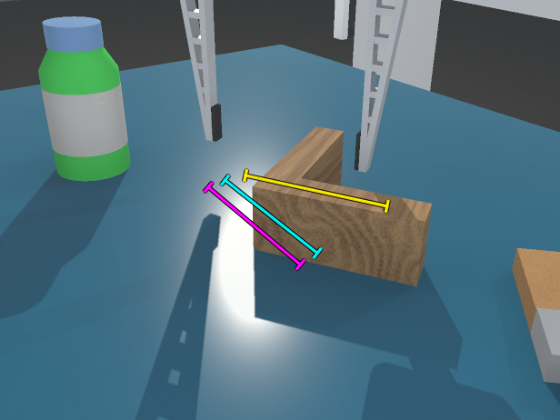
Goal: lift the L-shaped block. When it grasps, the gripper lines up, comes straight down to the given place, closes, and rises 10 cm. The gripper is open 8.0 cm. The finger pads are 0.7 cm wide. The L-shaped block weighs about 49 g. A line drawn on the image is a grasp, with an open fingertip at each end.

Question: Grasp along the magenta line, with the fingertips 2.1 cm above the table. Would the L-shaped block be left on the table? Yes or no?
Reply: Yes
